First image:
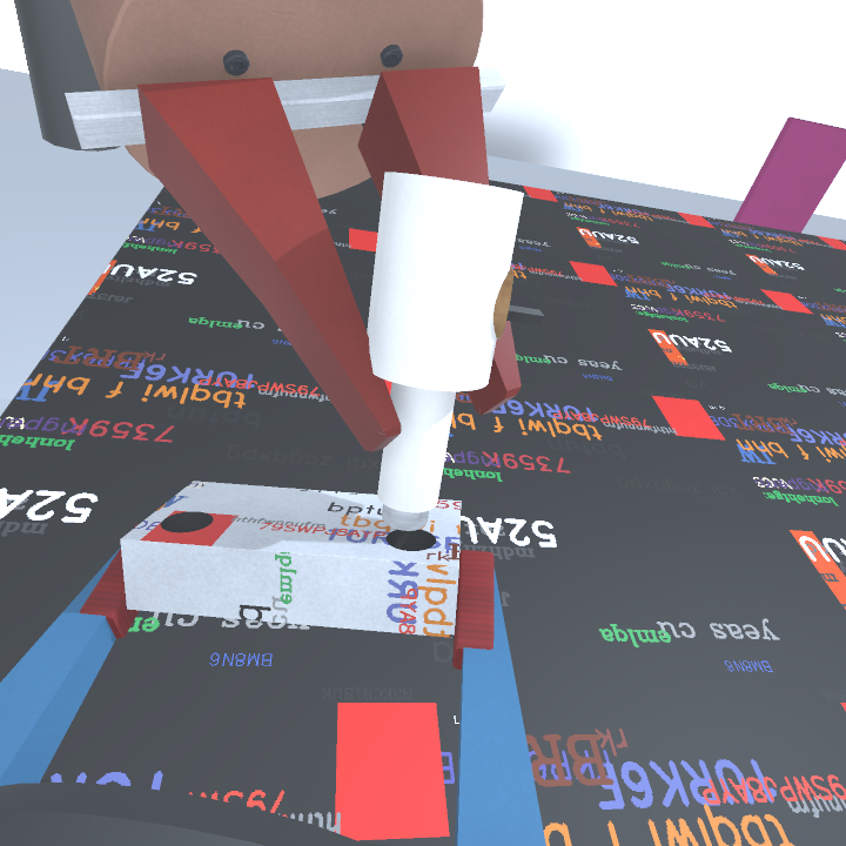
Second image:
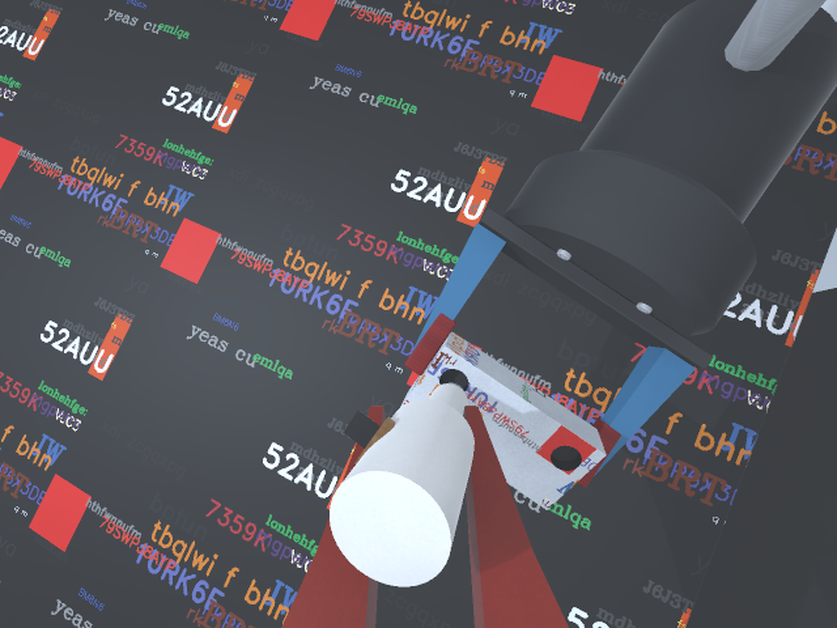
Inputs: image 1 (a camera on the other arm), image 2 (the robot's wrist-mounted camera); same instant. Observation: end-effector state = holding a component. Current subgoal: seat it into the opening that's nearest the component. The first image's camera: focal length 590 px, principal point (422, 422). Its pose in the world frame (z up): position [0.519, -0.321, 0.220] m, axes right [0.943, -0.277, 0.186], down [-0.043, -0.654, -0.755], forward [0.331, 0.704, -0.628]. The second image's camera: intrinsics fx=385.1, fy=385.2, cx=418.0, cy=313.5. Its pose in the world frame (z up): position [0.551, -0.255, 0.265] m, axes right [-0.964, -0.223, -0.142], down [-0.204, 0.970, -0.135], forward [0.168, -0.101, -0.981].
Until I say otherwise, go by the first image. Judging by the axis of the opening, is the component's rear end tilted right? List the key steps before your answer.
Leading end at (404, 519)
50 mm back along its center line: (439, 284)
If it were straight, that would be at (415, 280)
The difference has a component of 24.2 px right
At about 5.28 px/mm, that's 24.2 / 5.28 = 4.6 mm
Its rear end leans asin(4.6 / 50) = 5° that way, so its leading end points left
Answer: yes
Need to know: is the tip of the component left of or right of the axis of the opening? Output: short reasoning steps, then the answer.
Leading end at (404, 519), opening at (411, 539)
Gap along the axis ≈ 2.9 mm
Pushed straight in, it lands at (403, 531)
Its miss has a component of 7.7 px left
Scale that way ≈ 4.68 px/mm
Offset = 7.7 / 4.68 = 1.6 mm
Answer: left
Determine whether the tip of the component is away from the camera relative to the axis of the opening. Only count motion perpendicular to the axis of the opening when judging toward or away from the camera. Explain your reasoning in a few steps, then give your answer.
The first image: leading end at (404, 519), opening at (411, 539)
The second image: leading end at (452, 395), opening at (453, 382)
Let g be the gap along the axis, d the offset away from the first image's camera, and s the offset to the right in the first image
s ≈ -1.6 mm
In the first image it looks 4.1 mm out along the axis: 0.89 g + 0.45 d = 4.1
In the second image it looks 4.7 mm out along the axis: 0.47 g + 0.85 d - 0.21 s = 4.7
Solving: g = 2.8 mm, d = 3.6 mm
Answer: yes
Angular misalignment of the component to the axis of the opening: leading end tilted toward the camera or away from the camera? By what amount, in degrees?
away, 5°
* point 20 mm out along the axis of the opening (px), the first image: (415, 449)
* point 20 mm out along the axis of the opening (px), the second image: (445, 411)
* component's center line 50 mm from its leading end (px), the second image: (413, 476)
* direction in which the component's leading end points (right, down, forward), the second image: [0.27, -0.18, 0.95]
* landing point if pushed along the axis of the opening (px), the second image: (453, 391)
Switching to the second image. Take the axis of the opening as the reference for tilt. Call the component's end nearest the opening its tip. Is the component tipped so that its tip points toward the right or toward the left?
Its tip points toward the right.
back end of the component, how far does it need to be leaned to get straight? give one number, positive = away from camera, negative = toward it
+6°
